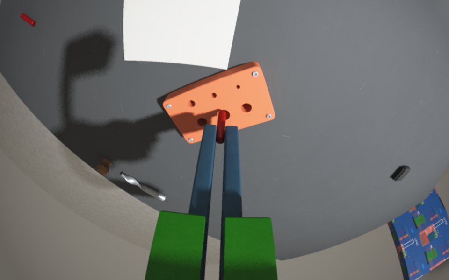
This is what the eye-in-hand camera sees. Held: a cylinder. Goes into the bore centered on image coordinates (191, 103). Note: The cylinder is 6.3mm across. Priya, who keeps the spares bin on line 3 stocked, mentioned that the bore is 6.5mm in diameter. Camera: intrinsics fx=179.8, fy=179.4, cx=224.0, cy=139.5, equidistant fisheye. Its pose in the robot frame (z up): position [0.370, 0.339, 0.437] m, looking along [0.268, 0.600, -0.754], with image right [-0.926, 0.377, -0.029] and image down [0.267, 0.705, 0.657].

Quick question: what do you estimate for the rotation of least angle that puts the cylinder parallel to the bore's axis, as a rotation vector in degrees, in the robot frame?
[2, -1, 0]

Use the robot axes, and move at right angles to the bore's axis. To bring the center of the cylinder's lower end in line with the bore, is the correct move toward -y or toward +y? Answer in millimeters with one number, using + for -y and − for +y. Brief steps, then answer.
Move to the right ≈ -26.6 mm, along [-0.81, 0.58, 0.00]
Move further from the camera ≈ -0.6 mm, along [0.58, 0.81, 0.00]
y: -26.6 × 0.58 + -0.6 × 0.81 = -15.9 mm
Final answer: 15.9

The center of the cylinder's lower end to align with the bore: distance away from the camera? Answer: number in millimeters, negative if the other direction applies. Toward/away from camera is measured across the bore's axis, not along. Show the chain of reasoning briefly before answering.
Tip at (222,112), bore at (191,103)
Gap along the axis ≈ 3.3 mm
Pushed straight in, it lands at (222,110)
Its miss has a component of 0.7 px further from the camera
Scale that way ≈ 1.02 px/mm
Offset = 0.7 / 1.02 = 0.7 mm
Final answer: -0.7

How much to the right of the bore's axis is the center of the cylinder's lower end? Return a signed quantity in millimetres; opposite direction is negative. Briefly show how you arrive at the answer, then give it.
Tip at (222,112), bore at (191,103)
Gap along the axis ≈ 3.3 mm
Pushed straight in, it lands at (222,110)
Its miss has a component of 31.8 px to the right
Scale that way ≈ 1.2 px/mm
Offset = 31.8 / 1.2 = 26.5 mm
Final answer: 26.5

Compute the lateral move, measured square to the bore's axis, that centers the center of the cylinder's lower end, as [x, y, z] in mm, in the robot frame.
[21.2, -16.0, 0.0]

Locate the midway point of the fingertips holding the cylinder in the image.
(220,132)

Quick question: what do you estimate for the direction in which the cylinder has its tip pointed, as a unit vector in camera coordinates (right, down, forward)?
[0.03, -0.68, 0.73]

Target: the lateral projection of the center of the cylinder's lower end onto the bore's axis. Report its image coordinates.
(190,105)

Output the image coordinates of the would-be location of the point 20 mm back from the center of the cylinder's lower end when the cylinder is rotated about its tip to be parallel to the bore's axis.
(221,127)
